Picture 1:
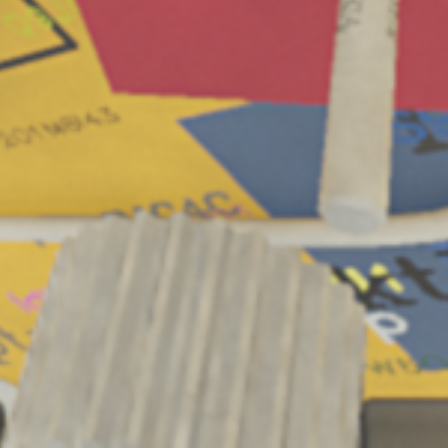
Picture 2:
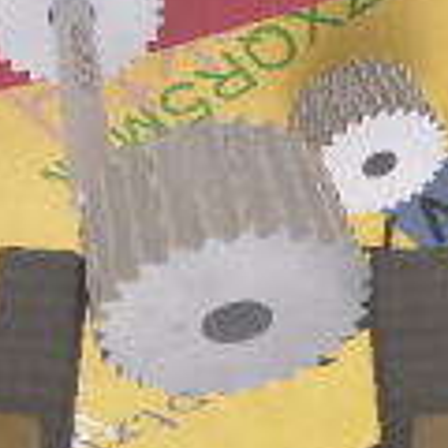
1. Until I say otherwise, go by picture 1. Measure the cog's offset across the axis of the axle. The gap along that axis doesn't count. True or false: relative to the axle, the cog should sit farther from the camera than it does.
False

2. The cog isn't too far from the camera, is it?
Yes, it is.

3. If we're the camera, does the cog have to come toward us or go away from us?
toward us

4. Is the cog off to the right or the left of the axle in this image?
The left

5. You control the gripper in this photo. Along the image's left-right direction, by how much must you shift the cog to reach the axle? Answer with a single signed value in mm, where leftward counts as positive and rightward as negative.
-11 mm

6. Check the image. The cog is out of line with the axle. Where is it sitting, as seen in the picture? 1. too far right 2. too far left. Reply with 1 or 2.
2
